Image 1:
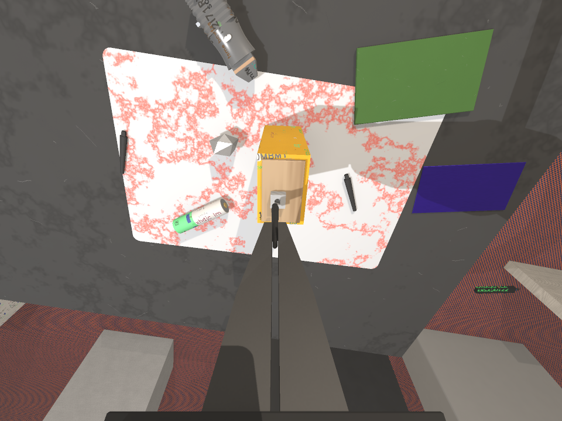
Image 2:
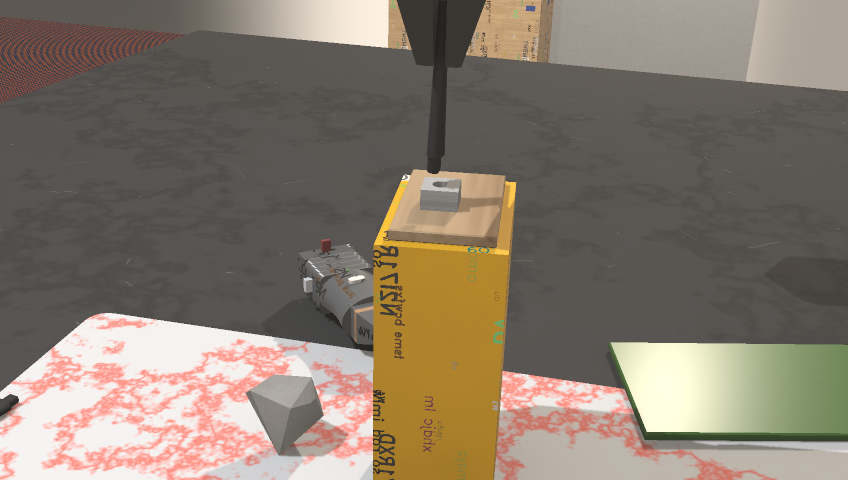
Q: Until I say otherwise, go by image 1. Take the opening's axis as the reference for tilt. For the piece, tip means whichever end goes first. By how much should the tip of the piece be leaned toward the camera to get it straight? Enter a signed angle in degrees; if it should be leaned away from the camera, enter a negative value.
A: 2°
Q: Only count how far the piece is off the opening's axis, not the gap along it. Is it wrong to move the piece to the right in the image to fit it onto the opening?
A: No
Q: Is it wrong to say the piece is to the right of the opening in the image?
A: Yes
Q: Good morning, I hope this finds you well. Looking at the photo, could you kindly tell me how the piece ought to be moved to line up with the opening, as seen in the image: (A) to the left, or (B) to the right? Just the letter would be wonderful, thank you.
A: B
